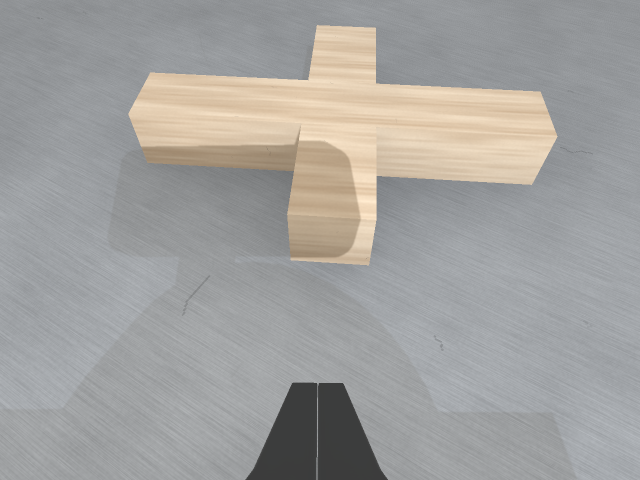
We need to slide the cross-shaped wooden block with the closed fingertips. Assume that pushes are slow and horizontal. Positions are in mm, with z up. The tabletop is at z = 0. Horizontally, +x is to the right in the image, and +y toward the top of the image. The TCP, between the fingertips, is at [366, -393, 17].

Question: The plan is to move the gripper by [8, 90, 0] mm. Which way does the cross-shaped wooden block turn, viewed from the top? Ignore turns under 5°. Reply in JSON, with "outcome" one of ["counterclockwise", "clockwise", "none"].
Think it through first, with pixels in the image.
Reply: The push goes from [317, 399] to [342, 134].
In the image, it goes mostly up.
The center of mass is at [339, 128]. Projected to the push's height, it's at [339, 115].
The push's line passes through the center of mass.
Pushing up, through the center of mass, slides it with almost no turn.
Answer: {"outcome": "none"}
